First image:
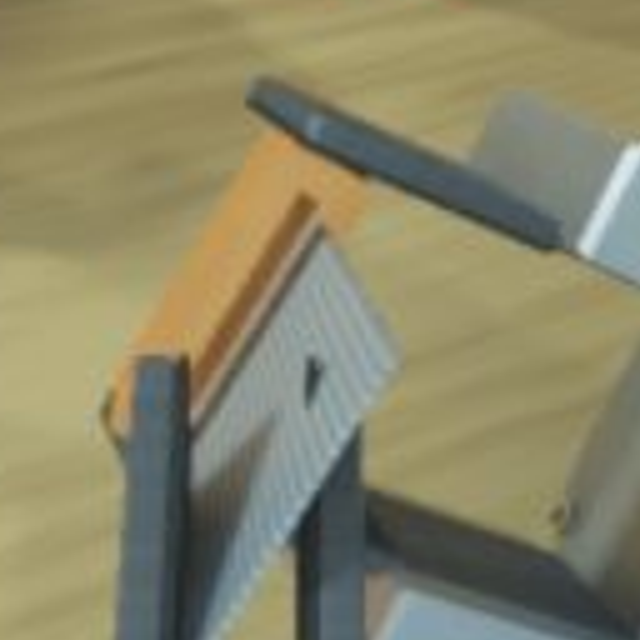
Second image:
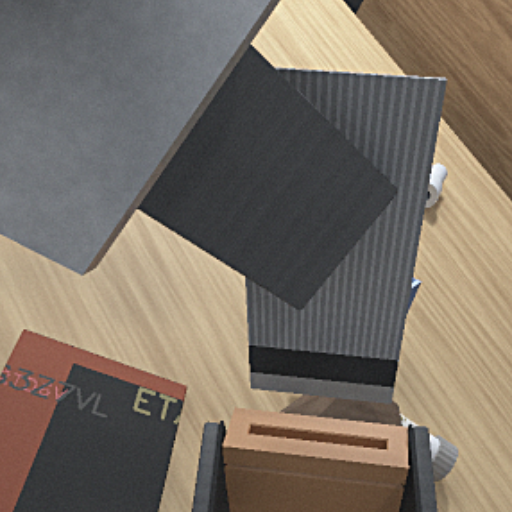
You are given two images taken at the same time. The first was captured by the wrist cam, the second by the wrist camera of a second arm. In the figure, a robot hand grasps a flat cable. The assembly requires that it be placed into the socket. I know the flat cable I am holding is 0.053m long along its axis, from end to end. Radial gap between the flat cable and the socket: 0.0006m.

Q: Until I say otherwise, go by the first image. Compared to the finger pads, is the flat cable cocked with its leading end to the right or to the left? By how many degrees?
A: 3 degrees left
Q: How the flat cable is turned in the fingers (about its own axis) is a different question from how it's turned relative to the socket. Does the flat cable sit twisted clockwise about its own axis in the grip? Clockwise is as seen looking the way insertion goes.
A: yes
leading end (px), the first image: (247, 334)
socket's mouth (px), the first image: (242, 310)
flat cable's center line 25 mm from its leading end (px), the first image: (262, 403)
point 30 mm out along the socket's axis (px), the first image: (258, 384)
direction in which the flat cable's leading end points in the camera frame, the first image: [-0.05, -0.16, 0.99]
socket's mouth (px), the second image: (317, 436)
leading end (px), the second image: (320, 394)
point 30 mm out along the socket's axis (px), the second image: (325, 309)
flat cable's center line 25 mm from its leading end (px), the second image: (327, 275)
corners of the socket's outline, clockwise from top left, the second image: (250, 424), (387, 439), (386, 448), (248, 432)
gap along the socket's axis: 11.2 mm
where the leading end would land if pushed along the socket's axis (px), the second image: (318, 436)
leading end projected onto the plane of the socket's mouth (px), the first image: (242, 309)
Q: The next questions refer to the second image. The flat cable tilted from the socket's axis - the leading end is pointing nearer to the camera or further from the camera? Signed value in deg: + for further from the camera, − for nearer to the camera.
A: 0
